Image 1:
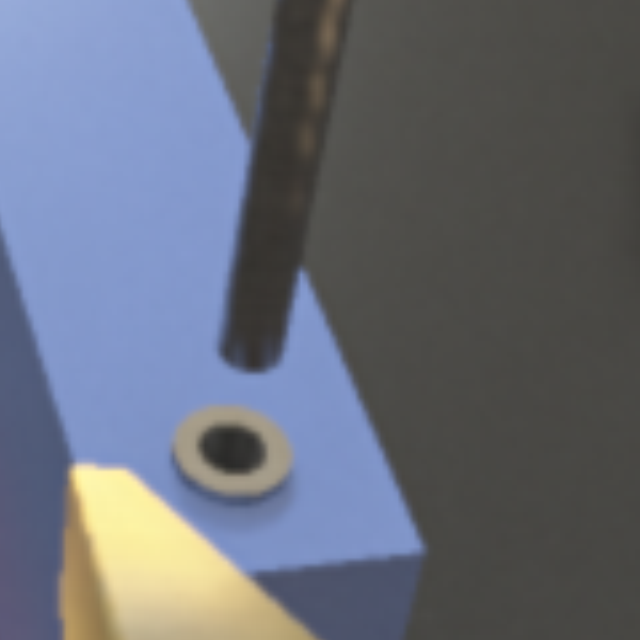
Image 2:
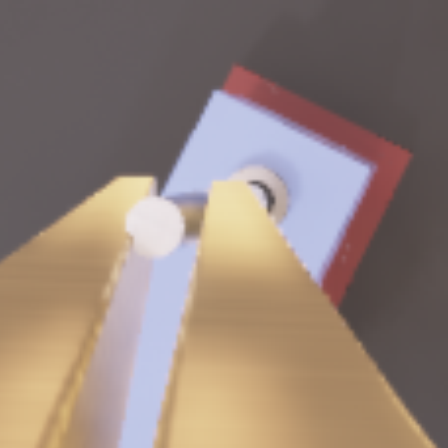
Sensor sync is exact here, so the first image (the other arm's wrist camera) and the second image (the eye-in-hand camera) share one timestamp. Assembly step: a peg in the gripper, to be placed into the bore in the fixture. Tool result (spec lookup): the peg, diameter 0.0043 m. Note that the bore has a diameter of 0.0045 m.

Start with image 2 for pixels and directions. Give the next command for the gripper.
It's lined up and straight, so slide it straight in.
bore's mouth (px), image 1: (232, 448)
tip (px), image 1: (249, 348)
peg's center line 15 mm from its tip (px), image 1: (282, 172)
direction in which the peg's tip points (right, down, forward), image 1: [-0.04, 0.78, 0.62]
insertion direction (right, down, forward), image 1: [-0.04, 0.78, 0.62]
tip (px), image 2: (247, 203)
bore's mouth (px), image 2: (255, 200)
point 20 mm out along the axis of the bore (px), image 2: (236, 206)
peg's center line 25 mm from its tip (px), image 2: (220, 210)
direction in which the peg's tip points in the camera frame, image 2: [0.08, 0.16, 0.98]
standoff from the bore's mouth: 9.3 mm
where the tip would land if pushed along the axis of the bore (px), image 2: (255, 200)
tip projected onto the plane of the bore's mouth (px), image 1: (231, 448)
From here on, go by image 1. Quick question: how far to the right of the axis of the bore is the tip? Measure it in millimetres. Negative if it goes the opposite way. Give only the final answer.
-0.1
